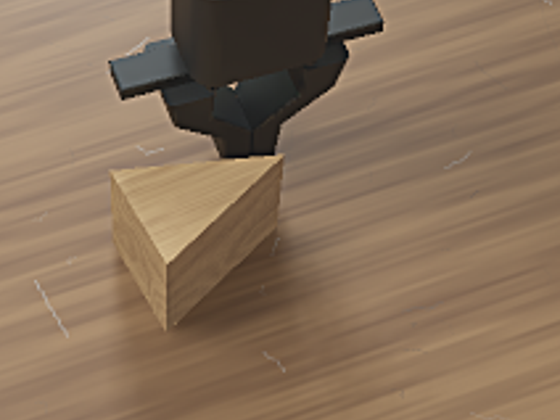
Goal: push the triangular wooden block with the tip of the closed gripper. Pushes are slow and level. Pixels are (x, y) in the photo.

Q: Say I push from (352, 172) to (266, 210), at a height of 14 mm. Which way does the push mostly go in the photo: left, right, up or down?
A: left

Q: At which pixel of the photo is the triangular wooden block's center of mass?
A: (186, 232)

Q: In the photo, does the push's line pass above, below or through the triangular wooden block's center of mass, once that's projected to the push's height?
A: Through it

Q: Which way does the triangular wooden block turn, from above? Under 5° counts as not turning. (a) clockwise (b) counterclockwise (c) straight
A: c
